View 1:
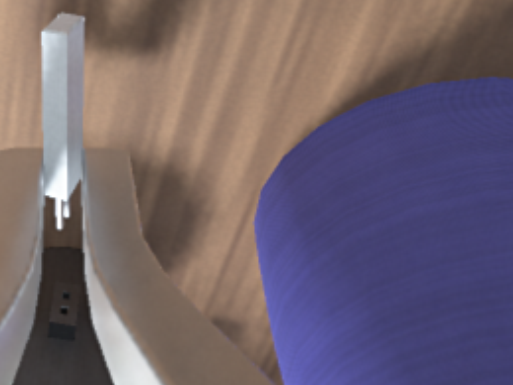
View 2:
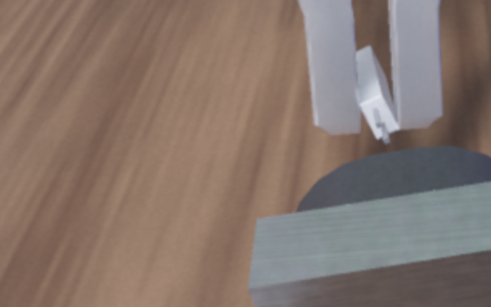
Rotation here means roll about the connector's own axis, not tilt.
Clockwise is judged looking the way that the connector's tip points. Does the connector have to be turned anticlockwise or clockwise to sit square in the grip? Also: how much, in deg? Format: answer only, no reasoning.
22° anticlockwise
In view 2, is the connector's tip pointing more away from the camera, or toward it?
Toward
